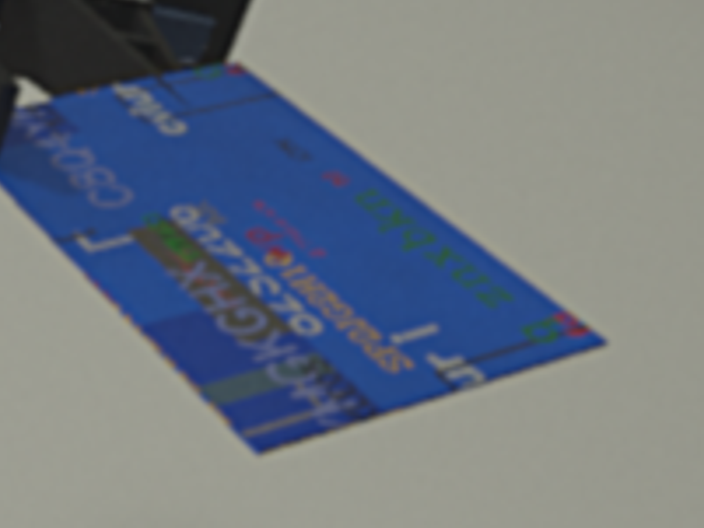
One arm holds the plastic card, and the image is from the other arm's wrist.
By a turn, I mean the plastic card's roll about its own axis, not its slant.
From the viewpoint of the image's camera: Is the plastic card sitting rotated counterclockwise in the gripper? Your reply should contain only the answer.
Yes
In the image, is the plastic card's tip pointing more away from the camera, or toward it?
Toward
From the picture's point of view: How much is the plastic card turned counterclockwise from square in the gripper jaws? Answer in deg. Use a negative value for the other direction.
19
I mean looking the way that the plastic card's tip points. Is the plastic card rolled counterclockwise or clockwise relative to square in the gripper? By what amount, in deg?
19° clockwise
